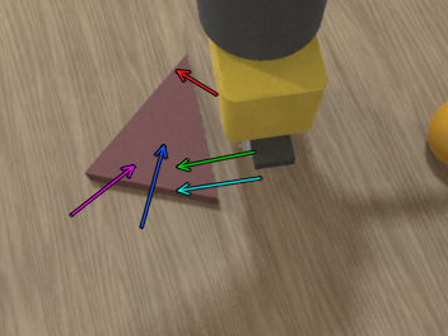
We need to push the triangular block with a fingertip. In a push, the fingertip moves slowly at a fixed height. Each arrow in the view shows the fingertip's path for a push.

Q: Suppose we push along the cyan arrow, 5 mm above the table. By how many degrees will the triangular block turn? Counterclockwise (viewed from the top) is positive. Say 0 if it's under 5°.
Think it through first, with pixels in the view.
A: The push goes from (260, 178) to (178, 190).
In the view, it goes mostly left.
The center of mass is at (164, 142).
The push's line passes below the center of mass.
Pushing left, below the center of mass, turns it clockwise.
Answer: -31
